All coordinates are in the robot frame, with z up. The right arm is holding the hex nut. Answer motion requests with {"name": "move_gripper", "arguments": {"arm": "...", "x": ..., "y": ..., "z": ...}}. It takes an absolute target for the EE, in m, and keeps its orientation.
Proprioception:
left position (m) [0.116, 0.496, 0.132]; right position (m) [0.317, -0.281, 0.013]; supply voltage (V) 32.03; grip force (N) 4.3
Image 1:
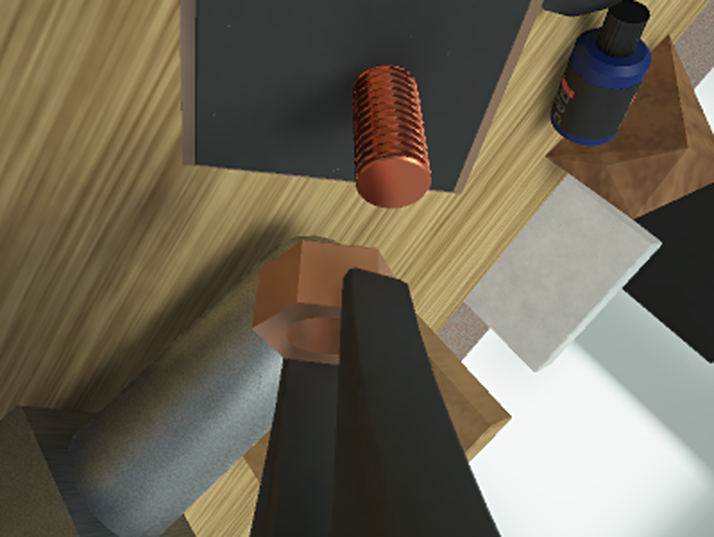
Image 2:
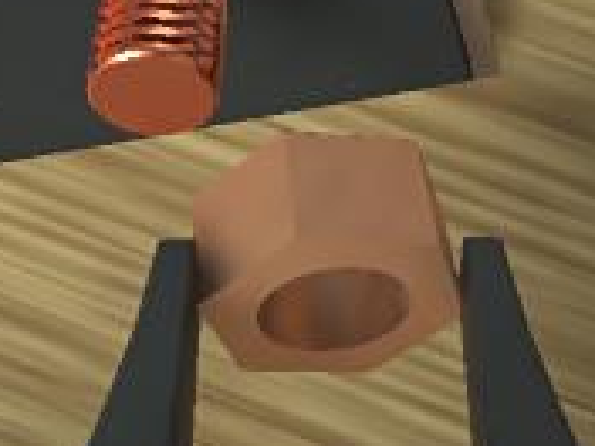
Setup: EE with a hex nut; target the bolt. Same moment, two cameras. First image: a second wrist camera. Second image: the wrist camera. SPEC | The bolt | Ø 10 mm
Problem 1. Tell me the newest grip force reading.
4.3 N
